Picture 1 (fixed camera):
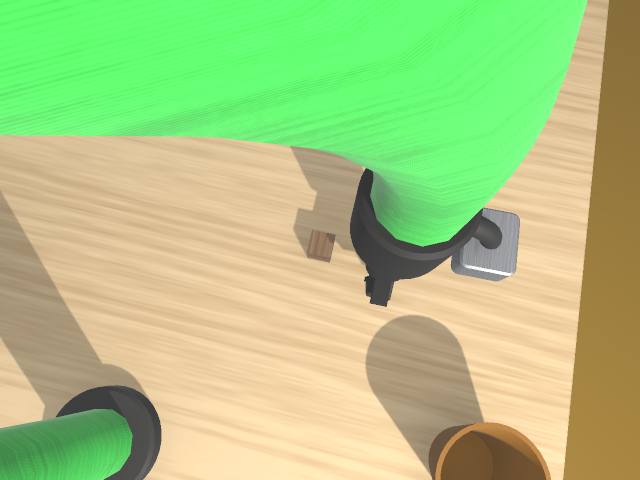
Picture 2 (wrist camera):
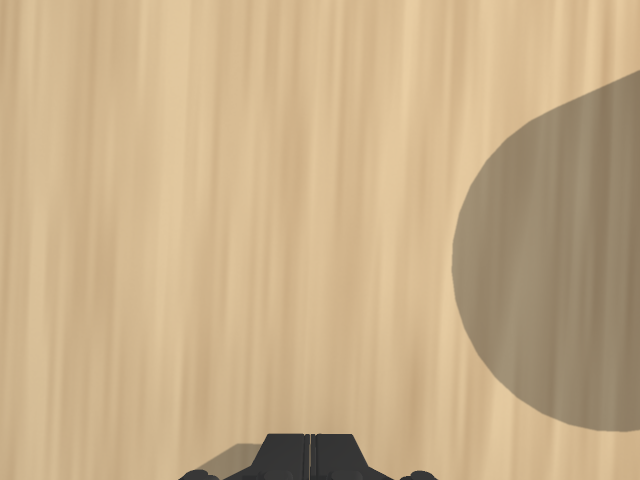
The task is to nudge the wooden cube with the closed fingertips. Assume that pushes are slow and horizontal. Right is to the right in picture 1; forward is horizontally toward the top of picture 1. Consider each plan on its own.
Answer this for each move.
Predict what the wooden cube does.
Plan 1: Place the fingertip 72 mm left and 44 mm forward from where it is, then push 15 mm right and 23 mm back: It slides along with almost no turn.
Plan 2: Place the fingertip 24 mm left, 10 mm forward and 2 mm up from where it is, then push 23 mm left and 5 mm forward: It slides along with almost no turn.
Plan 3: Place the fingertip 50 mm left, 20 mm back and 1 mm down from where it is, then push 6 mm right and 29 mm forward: It slides, and turns counterclockwise by about 50° (seen from above).
